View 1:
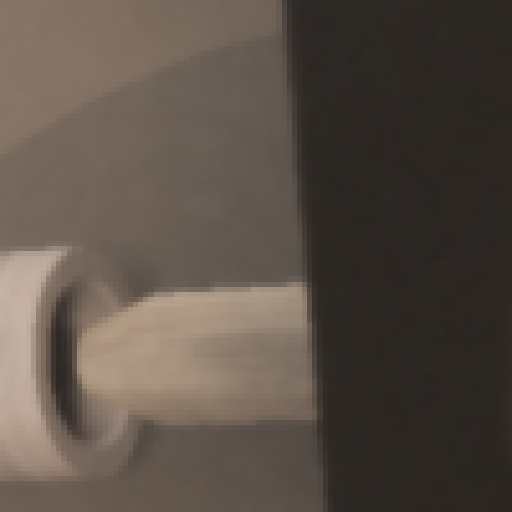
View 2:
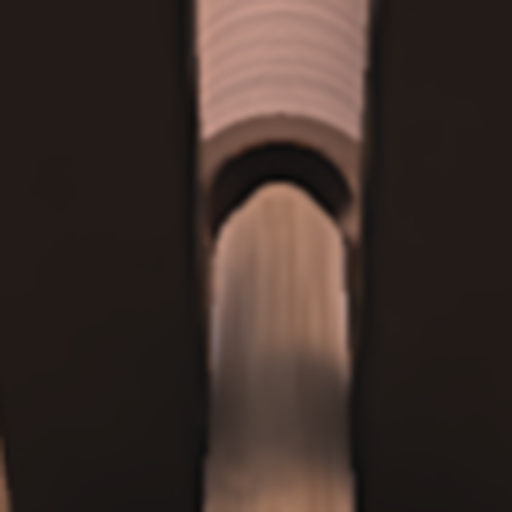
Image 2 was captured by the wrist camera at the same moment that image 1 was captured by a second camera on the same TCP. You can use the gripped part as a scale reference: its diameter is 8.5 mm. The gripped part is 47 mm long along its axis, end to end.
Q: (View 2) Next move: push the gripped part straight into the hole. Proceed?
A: Yes. It's lined up and straight, so push it straight in.
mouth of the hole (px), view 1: (92, 363)
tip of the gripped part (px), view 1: (94, 363)
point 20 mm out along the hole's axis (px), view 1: (374, 349)
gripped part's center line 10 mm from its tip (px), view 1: (232, 355)
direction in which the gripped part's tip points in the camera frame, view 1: [-0.93, 0.01, 0.36]
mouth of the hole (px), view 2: (280, 215)
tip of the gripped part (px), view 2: (279, 216)
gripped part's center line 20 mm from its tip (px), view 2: (279, 381)
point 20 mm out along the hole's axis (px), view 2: (278, 380)
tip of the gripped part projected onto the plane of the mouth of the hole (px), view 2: (279, 215)
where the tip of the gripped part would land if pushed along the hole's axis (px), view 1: (92, 363)
